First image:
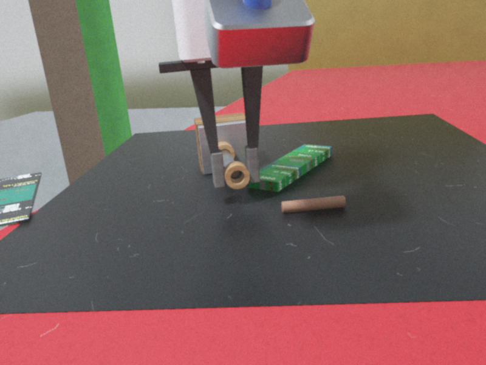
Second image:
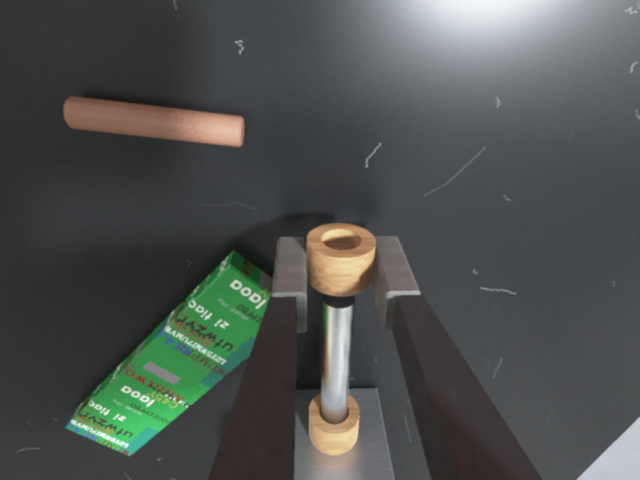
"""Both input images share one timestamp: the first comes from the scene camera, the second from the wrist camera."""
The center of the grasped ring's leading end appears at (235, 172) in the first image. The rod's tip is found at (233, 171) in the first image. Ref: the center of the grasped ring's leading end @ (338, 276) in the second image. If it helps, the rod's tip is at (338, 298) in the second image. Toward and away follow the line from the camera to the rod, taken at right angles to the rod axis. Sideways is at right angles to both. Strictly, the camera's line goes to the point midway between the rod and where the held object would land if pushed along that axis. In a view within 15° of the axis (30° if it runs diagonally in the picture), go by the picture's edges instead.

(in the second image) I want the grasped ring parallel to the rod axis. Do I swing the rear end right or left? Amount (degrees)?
left, 1 degree
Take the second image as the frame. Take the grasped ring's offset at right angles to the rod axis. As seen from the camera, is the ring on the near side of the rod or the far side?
near
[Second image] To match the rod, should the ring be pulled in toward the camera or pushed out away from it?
Pushed out
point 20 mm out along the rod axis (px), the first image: (237, 179)
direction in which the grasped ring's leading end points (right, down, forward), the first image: [-0.15, -0.31, 0.94]
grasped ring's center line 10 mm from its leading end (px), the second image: (340, 244)
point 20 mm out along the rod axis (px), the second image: (341, 235)
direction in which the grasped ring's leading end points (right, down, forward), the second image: [-0.03, 0.86, 0.51]
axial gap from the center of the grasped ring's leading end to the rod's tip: 8.4 mm
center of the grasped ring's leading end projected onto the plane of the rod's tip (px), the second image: (337, 301)
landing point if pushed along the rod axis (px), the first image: (233, 169)
